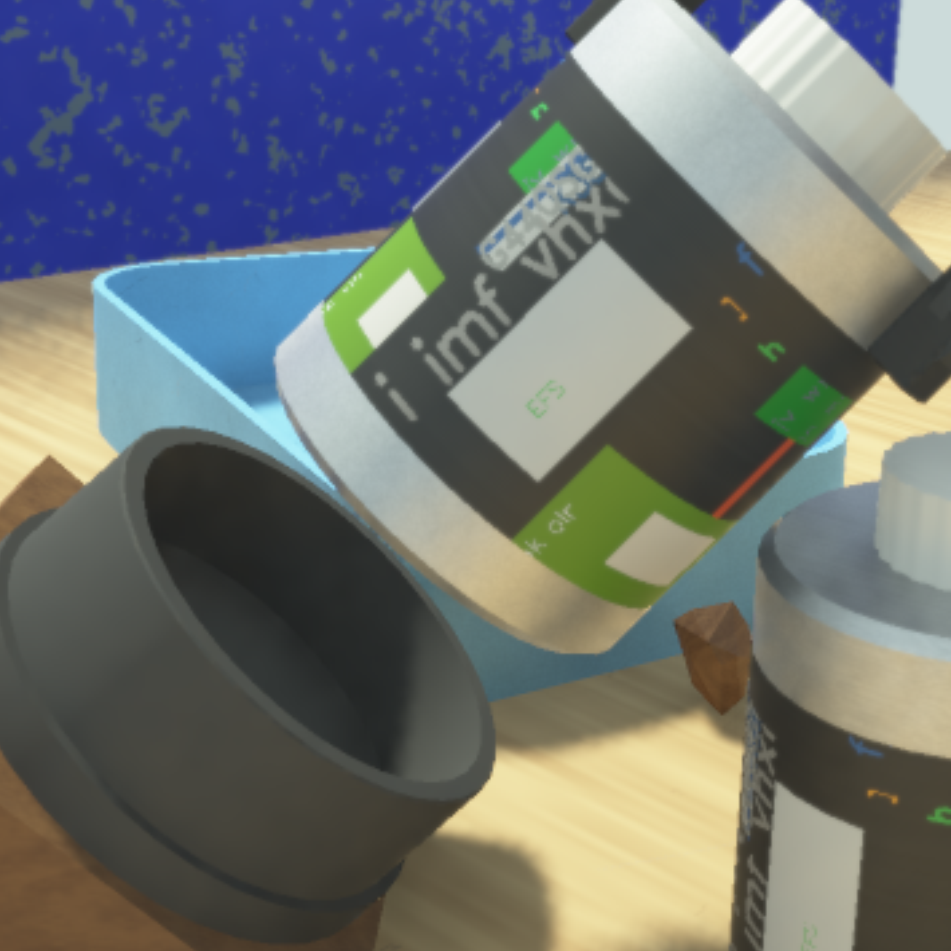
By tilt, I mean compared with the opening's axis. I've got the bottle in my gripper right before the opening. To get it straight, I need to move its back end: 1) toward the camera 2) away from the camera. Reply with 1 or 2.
1

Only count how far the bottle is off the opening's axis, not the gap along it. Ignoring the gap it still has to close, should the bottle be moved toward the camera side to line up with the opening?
No

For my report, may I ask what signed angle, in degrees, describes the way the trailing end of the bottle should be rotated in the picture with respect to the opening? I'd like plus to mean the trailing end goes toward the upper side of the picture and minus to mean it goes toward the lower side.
-3°
